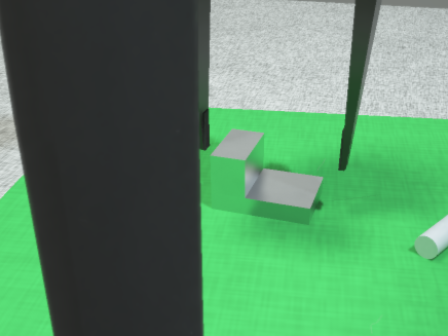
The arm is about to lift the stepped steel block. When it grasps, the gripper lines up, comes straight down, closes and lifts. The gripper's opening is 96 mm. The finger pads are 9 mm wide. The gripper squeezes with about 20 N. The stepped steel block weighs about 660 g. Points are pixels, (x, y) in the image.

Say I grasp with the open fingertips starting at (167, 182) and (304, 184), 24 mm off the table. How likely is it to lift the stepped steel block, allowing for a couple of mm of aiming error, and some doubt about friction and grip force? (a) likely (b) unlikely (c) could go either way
c
